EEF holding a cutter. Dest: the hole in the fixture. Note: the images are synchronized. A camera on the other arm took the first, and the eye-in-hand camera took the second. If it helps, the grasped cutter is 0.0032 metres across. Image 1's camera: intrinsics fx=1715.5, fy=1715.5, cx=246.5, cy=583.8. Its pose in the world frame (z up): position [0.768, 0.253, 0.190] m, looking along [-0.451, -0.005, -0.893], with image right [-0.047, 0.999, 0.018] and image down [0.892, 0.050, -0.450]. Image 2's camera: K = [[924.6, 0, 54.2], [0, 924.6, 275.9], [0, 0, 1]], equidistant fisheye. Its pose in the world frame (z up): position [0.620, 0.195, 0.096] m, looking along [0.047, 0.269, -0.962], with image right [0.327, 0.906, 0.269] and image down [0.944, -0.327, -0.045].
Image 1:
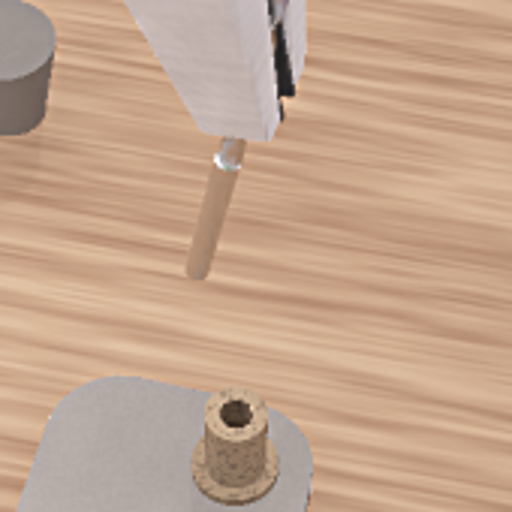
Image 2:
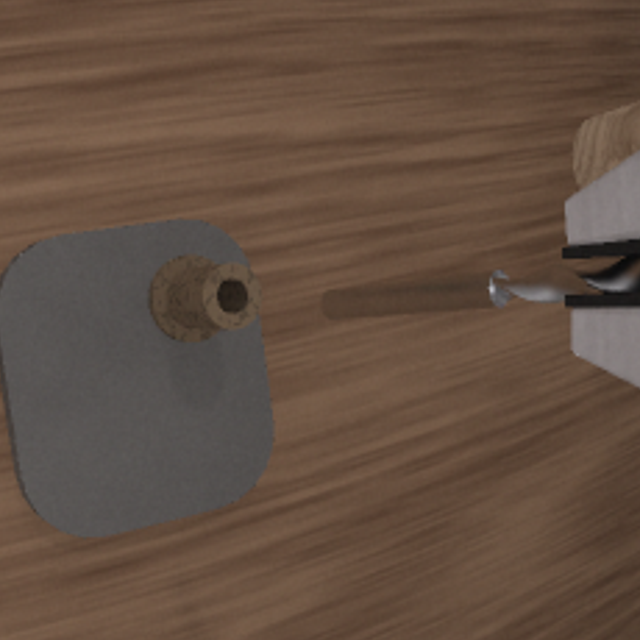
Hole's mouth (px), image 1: [236, 413]
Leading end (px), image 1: [196, 271]
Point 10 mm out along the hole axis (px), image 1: [237, 374]
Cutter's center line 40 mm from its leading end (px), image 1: [259, 49]
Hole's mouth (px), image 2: [233, 296]
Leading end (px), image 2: [330, 304]
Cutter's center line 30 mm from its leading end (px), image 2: [577, 281]
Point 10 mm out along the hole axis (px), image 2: [268, 294]
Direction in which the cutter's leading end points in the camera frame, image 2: [-0.43, 0.08, 0.90]
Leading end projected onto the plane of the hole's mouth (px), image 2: [199, 309]
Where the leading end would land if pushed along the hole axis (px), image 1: [198, 411]

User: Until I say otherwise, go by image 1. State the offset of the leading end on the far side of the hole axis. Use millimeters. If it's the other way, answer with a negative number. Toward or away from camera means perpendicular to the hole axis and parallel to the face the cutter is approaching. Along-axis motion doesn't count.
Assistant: 0

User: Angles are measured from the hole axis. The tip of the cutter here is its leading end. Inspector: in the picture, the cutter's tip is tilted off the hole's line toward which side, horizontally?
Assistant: Left

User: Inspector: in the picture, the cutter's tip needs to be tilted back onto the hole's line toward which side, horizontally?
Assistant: Right

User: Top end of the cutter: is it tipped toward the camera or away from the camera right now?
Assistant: toward

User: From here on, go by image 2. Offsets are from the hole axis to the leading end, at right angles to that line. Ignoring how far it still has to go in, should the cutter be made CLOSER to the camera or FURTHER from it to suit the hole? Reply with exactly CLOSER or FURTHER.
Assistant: FURTHER

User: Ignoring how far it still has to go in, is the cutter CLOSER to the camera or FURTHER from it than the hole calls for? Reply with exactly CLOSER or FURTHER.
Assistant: CLOSER

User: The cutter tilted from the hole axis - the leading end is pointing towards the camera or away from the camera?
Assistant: Towards

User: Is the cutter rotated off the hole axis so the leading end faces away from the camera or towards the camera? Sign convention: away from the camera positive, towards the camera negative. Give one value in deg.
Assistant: -10
